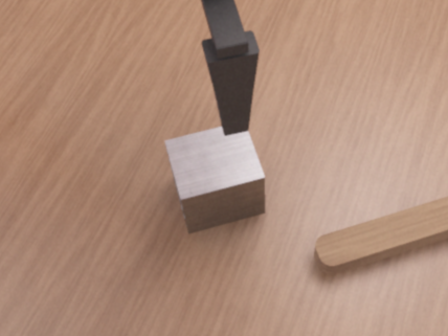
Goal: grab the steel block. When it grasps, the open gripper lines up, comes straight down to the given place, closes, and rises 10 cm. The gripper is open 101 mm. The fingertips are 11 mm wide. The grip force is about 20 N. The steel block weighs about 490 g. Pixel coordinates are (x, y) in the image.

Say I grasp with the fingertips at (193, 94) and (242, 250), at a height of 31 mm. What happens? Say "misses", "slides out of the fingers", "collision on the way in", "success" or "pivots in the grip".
success
